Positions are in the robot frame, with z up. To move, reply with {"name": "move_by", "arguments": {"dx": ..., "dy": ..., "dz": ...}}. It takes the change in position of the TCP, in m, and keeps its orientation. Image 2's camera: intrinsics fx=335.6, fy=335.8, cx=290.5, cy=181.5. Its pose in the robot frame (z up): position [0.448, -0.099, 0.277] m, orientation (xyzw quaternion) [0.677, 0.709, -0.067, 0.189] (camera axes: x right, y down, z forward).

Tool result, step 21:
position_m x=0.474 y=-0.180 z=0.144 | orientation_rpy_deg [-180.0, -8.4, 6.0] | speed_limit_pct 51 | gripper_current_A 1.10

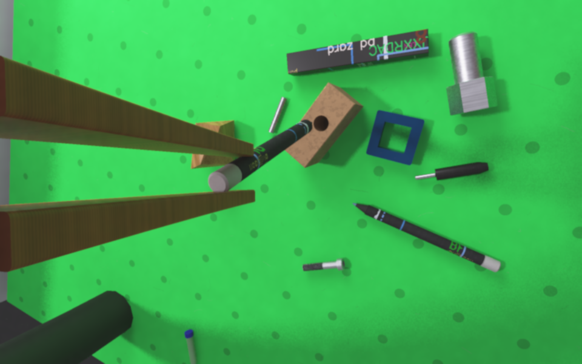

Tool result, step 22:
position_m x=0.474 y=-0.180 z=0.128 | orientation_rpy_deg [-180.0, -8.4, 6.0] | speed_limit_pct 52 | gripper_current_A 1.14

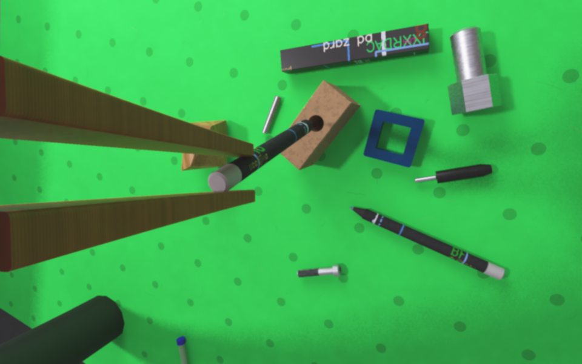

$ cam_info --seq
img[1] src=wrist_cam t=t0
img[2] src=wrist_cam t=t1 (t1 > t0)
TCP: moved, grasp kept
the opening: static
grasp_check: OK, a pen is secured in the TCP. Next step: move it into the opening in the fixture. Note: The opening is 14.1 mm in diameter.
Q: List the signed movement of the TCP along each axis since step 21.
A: x=0.000 y=0.000 z=-0.016

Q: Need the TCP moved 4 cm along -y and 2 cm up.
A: {"name": "move_by", "arguments": {"dx": 0.000, "dy": -0.040, "dz": 0.020}}
